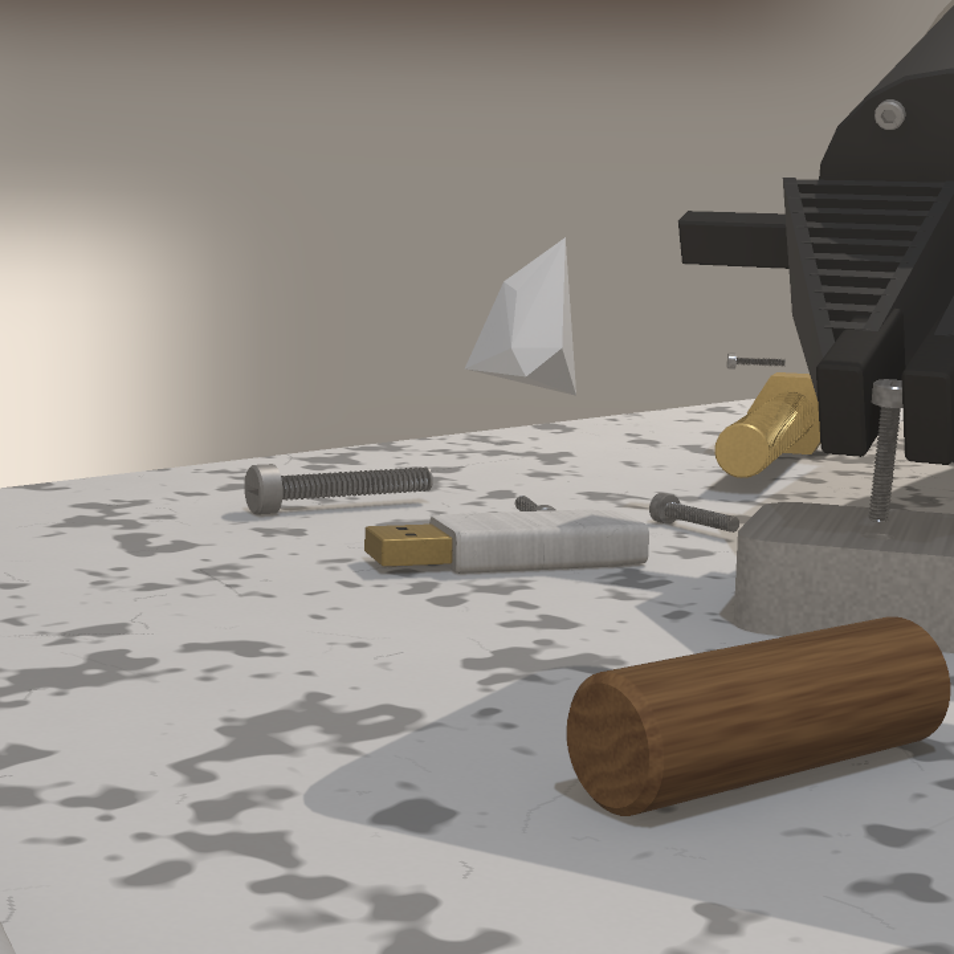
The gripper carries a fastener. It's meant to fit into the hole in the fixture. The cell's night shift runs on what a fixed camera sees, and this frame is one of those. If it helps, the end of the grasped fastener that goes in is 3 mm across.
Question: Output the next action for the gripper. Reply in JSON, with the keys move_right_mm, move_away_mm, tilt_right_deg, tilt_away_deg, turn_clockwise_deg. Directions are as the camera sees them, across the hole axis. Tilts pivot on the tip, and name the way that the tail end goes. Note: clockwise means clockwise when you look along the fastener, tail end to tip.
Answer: {"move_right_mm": 0.0, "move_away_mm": 0.7, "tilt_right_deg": -3, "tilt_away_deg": 6, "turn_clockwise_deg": 0}
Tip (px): (878, 519)
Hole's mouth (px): (877, 536)
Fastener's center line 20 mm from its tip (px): (893, 385)
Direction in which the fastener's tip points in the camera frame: [-0.05, 0.96, 0.27]
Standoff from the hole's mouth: 2.7 mm
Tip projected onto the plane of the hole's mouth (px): (877, 537)
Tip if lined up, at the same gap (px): (878, 518)
